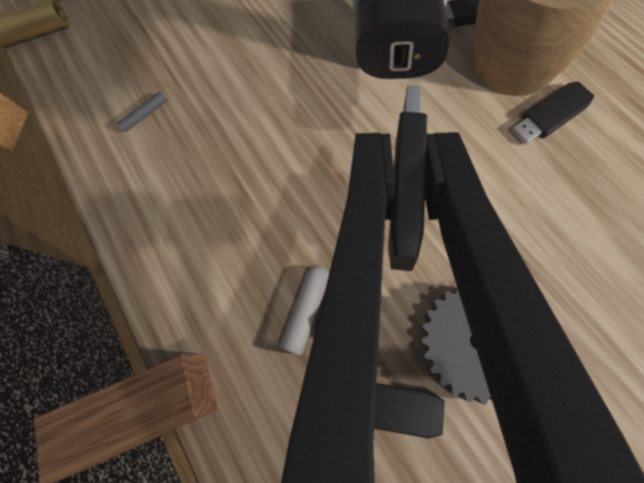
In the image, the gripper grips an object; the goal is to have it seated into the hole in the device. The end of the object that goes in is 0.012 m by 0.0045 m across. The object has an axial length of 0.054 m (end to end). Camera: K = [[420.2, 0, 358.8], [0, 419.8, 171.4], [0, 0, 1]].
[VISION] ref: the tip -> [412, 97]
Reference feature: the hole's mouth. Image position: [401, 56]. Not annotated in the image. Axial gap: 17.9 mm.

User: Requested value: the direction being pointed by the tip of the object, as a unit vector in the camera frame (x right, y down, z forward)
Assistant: [0.10, -0.88, 0.46]

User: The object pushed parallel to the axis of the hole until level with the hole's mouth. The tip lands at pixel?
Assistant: [408, 51]

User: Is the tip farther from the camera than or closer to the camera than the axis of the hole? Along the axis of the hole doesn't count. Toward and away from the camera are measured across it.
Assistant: closer

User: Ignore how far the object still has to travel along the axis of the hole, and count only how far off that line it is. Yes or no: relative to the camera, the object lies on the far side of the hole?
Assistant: No

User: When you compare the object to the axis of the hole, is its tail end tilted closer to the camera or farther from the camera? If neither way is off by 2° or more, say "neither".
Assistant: closer

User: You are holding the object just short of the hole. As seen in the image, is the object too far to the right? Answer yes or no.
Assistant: Yes

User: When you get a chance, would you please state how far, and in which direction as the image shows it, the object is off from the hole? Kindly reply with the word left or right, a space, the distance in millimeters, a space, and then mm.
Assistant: right 2 mm

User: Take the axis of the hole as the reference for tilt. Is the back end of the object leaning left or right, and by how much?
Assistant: Left, 6.1°

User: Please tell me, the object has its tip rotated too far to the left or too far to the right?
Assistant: Too far to the right.
